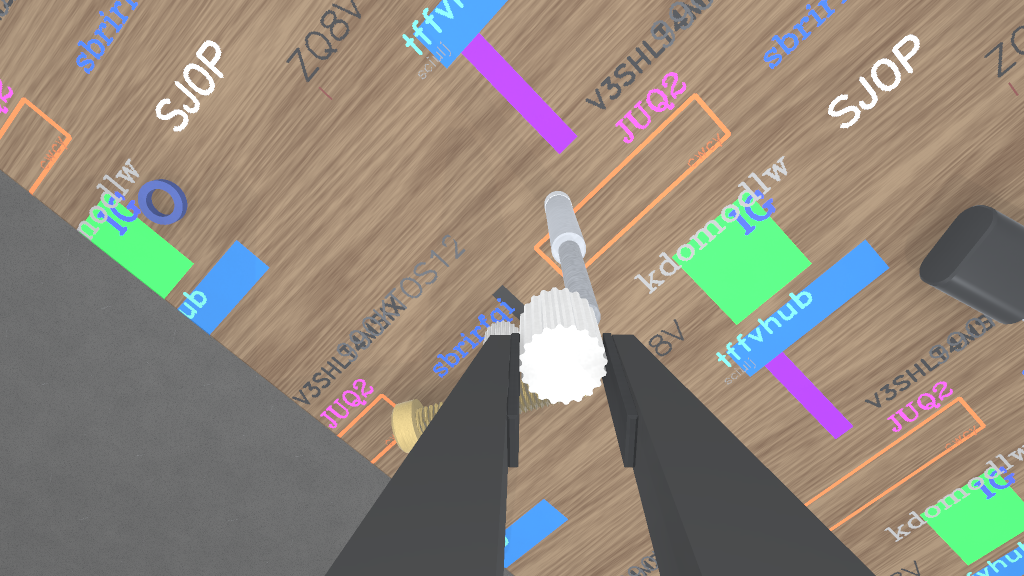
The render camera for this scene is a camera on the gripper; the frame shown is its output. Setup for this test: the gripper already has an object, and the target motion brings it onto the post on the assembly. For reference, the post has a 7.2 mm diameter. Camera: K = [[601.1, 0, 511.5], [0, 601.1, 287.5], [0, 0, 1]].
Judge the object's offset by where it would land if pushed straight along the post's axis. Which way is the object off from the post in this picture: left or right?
left
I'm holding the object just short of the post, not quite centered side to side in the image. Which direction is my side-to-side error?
Leftward.
